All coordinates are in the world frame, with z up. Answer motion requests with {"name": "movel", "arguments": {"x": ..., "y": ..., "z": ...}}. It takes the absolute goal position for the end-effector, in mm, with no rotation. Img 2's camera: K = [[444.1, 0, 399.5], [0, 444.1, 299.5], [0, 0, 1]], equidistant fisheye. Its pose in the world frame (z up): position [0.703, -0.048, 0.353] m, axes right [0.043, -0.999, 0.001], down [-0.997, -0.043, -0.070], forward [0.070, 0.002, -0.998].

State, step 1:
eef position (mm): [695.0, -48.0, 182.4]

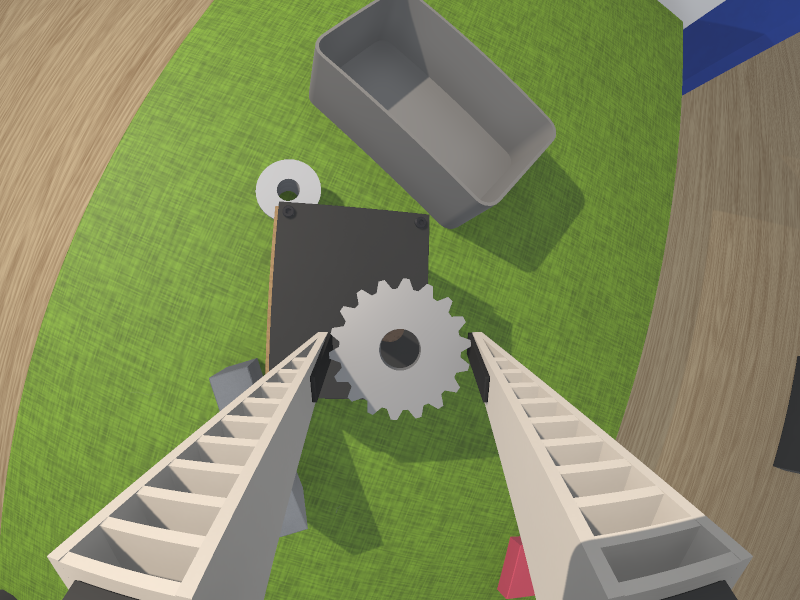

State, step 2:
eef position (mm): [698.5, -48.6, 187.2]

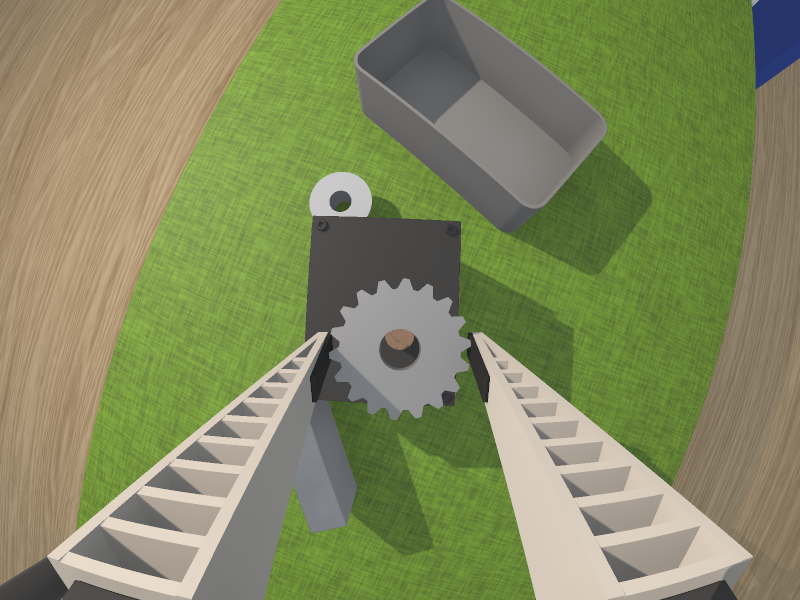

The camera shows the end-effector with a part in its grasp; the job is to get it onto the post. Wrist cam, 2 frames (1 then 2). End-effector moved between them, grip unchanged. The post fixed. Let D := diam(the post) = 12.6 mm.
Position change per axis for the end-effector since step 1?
[3.5, -0.6, 4.8]

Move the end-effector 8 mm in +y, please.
{"name": "movel", "arguments": {"x": 698.5, "y": -40.6, "z": 187.2}}

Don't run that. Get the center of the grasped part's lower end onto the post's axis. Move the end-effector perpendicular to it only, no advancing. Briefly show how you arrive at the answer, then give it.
Now at [698.5, -48.6, 187.2]
Move by [4.8, 0.3, 0.0]
x: 698.5 + 4.8 = 703.3
y: -48.6 + 0.3 = -48.3
z: 187.2 + 0.0 = 187.2
So: {"name": "movel", "arguments": {"x": 703.3, "y": -48.3, "z": 187.2}}
